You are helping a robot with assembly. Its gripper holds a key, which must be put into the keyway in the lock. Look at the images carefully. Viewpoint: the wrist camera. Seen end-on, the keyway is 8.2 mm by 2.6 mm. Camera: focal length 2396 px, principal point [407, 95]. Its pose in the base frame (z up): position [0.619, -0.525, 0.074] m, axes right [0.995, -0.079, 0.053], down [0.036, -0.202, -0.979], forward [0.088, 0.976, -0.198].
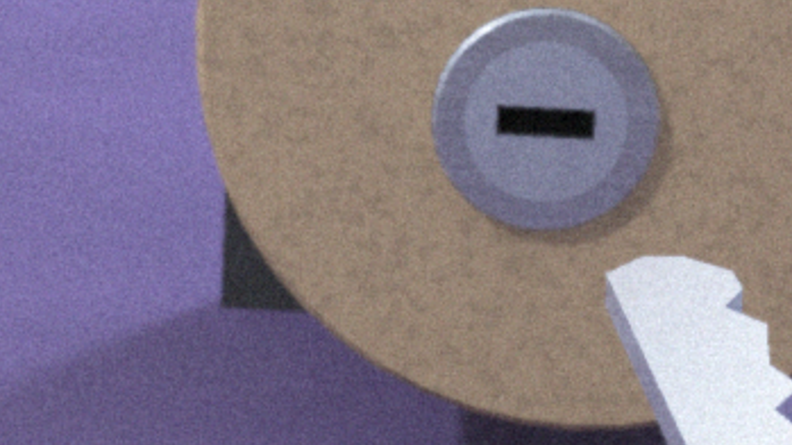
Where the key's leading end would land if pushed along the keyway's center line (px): [603, 86]
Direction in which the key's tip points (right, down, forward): [-0.07, -0.25, 0.97]
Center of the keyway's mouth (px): [545, 122]

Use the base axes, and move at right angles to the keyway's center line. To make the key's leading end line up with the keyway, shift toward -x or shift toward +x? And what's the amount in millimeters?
-x, 5 mm

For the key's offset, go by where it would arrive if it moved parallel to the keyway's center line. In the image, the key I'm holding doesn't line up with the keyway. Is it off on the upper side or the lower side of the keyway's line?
upper

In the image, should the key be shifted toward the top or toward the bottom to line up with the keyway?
Toward the bottom

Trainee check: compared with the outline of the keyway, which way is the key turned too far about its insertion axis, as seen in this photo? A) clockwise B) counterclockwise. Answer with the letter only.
B

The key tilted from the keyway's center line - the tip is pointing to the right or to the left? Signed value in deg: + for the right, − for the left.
-5

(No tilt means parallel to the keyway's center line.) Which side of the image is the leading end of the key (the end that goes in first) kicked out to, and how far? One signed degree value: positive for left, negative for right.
5°

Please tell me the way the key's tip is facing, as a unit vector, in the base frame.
[0.01, 1.00, 0.05]

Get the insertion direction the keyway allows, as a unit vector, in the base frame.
[0.10, 1.00, 0.00]
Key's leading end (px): [661, 271]

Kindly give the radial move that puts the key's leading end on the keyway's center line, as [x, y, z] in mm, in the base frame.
[-4.6, 0.5, -3.3]

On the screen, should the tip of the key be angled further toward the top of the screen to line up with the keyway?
No

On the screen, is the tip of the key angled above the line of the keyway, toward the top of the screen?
Yes
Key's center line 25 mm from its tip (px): [748, 432]
